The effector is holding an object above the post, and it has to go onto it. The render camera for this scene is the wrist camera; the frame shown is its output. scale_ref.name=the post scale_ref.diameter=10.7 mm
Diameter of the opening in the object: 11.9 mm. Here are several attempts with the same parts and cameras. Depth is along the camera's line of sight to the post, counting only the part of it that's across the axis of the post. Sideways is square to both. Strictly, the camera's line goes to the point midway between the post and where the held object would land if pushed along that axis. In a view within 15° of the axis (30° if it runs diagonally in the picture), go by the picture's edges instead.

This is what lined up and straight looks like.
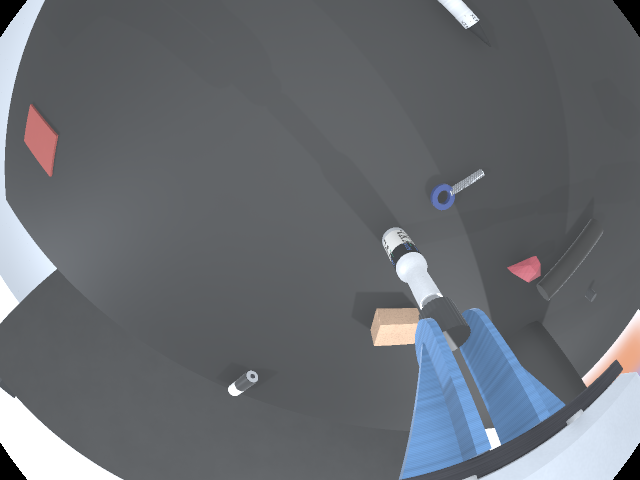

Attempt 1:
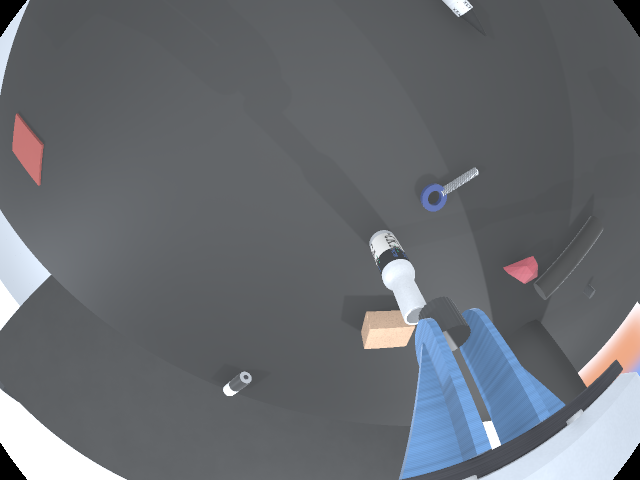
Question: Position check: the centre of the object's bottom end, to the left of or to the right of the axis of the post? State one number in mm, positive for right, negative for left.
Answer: 8
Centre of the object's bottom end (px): (436, 311)
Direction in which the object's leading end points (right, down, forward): [0.00, -0.44, 0.90]

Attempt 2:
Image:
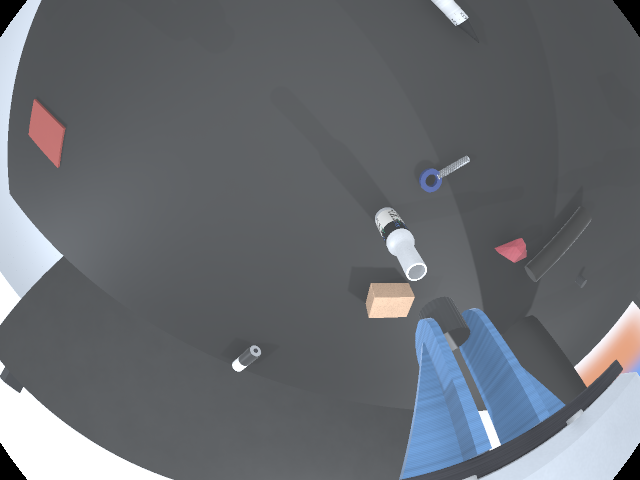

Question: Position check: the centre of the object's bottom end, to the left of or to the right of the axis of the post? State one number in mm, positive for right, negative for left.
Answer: 0
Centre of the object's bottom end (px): (436, 311)
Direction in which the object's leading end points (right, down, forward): [-0.01, -0.50, 0.86]

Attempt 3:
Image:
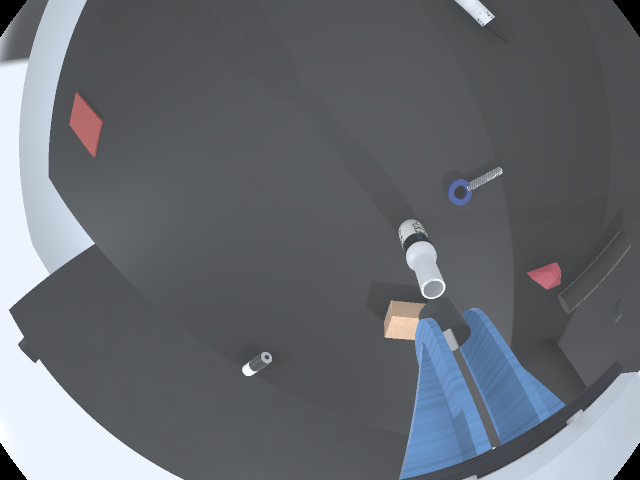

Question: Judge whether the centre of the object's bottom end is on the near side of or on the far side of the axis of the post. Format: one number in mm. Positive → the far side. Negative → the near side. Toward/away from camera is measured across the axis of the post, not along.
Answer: 4

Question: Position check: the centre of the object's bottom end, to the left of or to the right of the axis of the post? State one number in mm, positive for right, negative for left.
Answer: -2
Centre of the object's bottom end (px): (436, 311)
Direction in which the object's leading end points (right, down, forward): [0.00, -0.44, 0.90]
